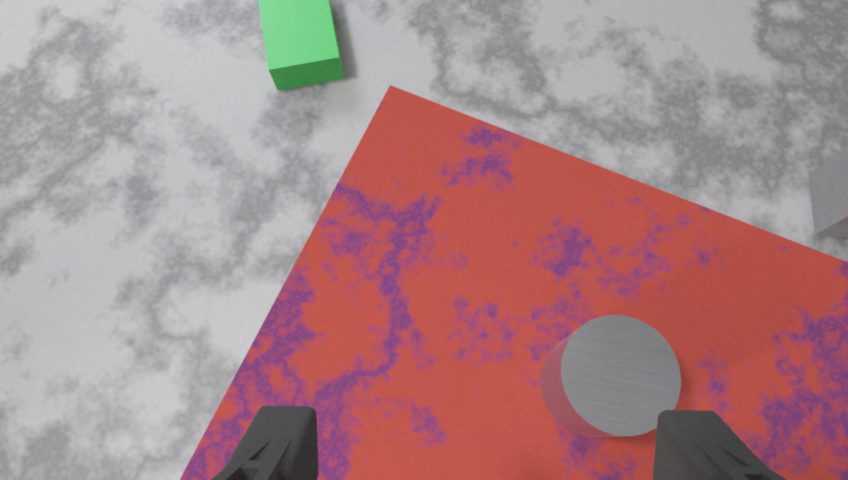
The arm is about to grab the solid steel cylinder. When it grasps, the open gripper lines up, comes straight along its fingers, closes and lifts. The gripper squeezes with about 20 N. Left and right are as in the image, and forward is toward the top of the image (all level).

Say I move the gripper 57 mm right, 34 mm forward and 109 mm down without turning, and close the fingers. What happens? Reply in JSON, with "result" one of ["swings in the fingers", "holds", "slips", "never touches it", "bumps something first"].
{"result": "holds"}
